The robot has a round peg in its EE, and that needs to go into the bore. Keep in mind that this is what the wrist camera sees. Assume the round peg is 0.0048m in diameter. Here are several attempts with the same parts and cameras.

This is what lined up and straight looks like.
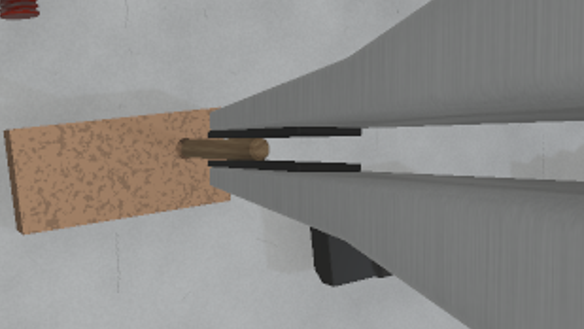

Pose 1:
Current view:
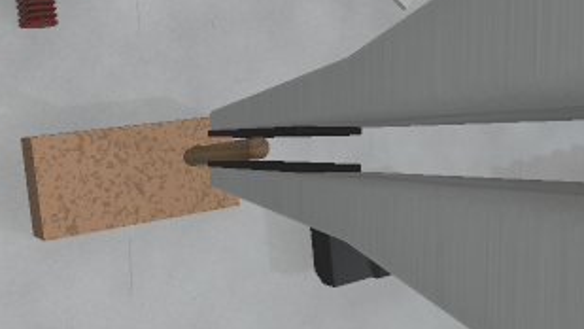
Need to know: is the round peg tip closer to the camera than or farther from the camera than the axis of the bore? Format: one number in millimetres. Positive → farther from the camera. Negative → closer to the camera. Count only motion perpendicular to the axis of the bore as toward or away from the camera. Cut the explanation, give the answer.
-4.8
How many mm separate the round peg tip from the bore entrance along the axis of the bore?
5.7 mm
